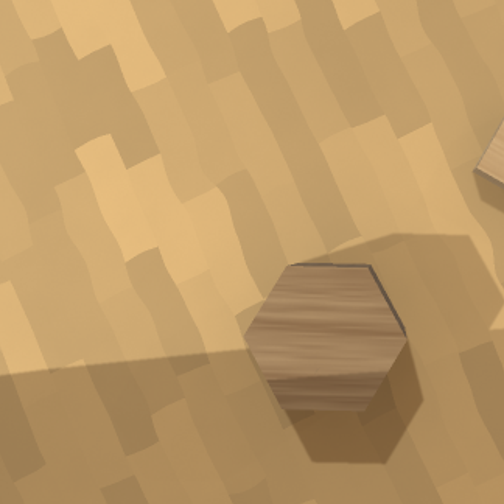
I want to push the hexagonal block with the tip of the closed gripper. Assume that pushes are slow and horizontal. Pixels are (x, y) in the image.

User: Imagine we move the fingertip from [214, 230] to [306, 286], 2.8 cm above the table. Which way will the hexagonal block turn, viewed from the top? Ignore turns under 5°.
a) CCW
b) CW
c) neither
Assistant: b
